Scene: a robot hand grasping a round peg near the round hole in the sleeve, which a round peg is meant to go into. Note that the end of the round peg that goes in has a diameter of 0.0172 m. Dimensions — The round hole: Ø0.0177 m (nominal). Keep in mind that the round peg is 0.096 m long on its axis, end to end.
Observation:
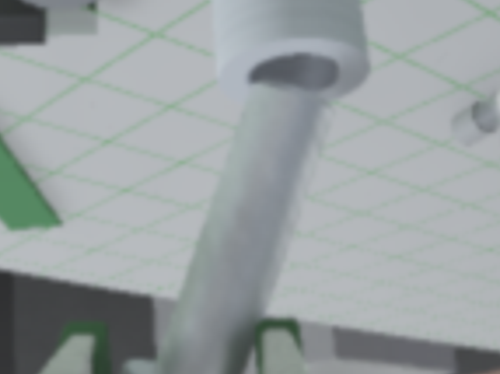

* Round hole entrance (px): (294, 76)
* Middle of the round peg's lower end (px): (295, 91)
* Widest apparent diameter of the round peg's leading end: 72 px
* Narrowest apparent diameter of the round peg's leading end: 9 px
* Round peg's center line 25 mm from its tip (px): (254, 213)
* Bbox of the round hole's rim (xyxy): [249, 54, 338, 95]
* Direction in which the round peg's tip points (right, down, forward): [0.33, -0.95, 0.01]
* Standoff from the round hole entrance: 3.7 mm
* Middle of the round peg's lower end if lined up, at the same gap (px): (295, 92)
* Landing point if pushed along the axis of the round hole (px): (294, 74)
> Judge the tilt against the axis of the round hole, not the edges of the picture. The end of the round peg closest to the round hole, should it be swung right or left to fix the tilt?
It should be swung left.
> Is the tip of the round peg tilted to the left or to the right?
The tip is tilted to the right.
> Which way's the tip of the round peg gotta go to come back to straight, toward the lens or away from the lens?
Away
